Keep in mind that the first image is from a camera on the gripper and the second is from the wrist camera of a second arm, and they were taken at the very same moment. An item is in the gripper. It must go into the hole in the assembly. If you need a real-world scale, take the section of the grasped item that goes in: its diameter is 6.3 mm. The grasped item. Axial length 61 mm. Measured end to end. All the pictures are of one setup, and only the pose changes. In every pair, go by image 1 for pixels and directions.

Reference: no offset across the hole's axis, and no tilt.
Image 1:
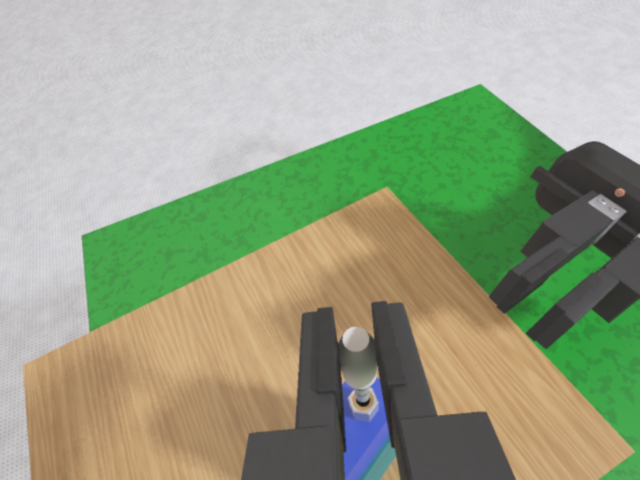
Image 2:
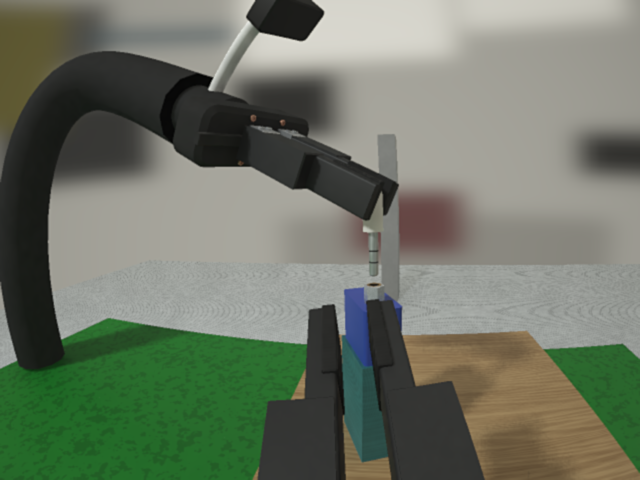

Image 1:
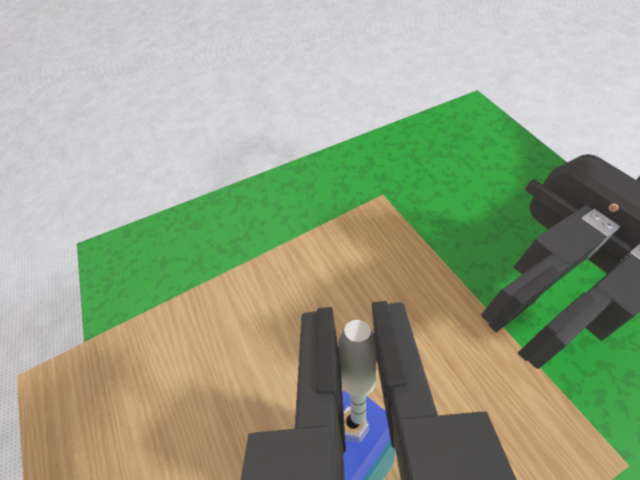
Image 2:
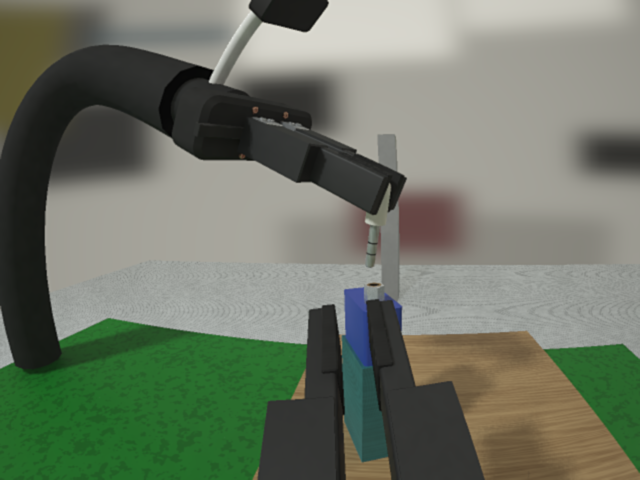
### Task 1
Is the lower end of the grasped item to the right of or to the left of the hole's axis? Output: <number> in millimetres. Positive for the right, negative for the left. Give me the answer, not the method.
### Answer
3

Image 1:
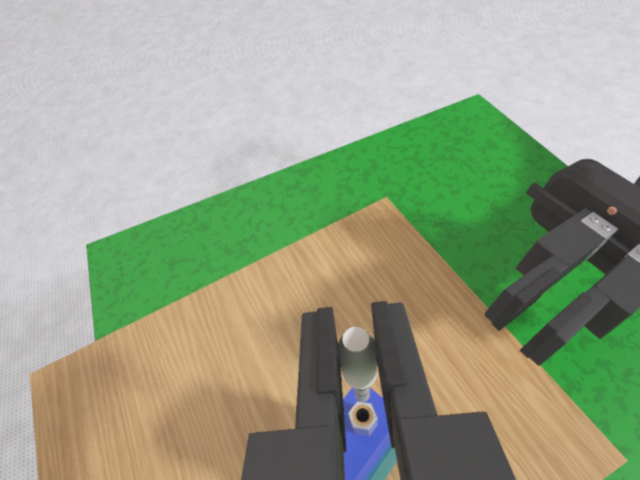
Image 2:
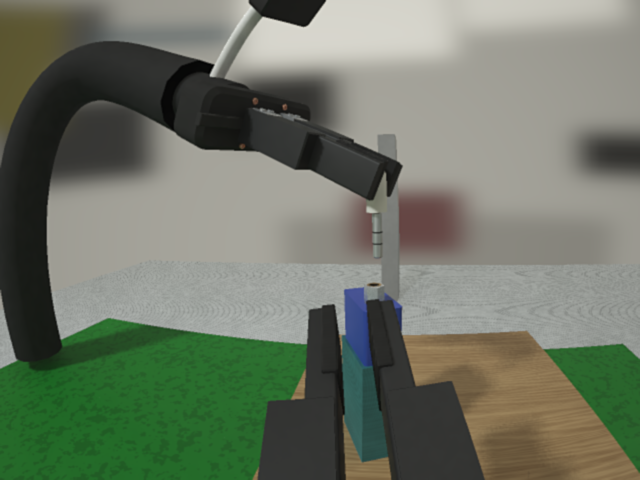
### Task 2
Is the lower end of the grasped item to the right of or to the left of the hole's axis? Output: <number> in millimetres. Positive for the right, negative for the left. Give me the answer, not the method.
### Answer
1

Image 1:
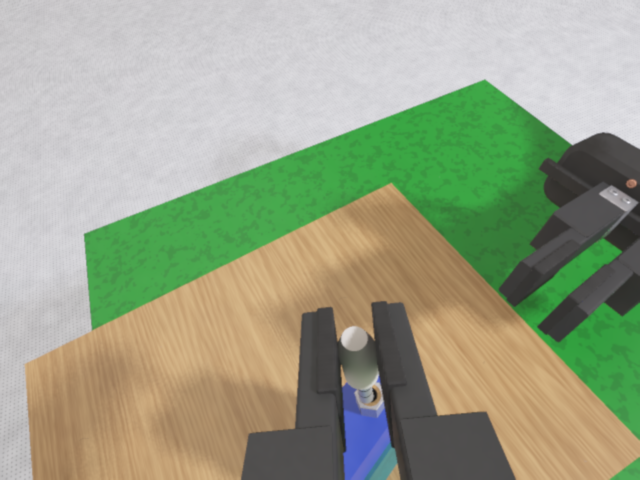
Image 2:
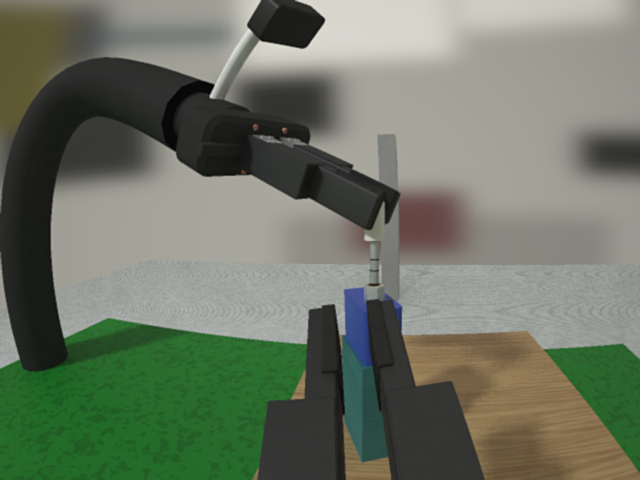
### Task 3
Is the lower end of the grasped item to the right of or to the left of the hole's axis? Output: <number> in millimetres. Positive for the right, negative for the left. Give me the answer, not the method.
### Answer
-2

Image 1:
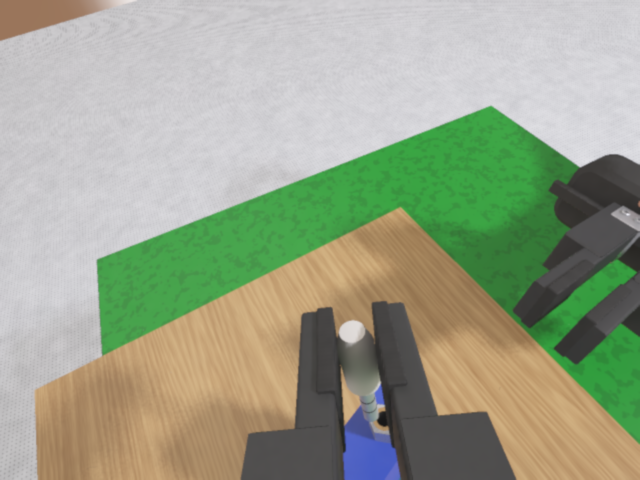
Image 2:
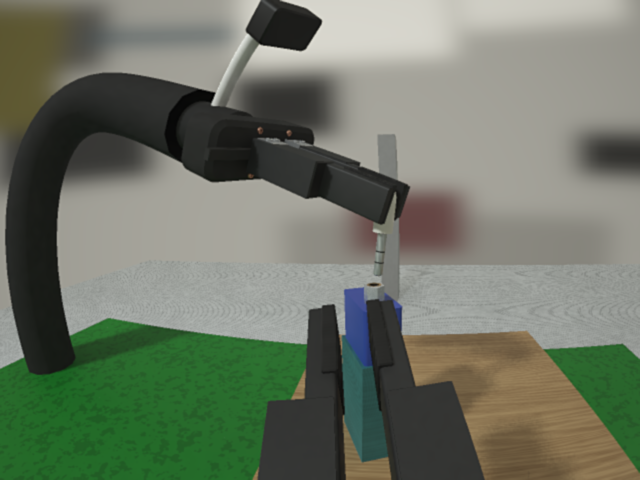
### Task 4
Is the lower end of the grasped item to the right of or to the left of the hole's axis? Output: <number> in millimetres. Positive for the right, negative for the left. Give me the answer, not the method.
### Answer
-5
